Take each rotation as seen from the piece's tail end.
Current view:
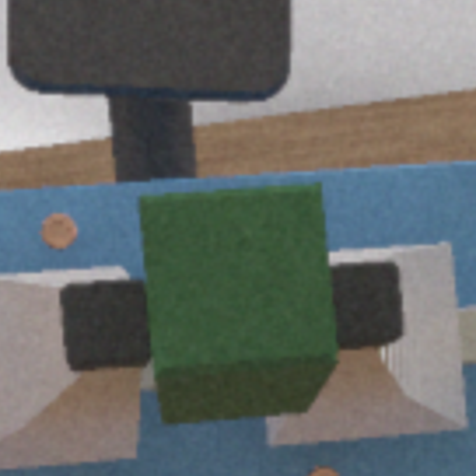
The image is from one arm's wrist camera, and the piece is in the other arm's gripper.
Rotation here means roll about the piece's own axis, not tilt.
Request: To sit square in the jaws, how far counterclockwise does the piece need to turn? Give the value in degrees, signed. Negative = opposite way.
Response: 0
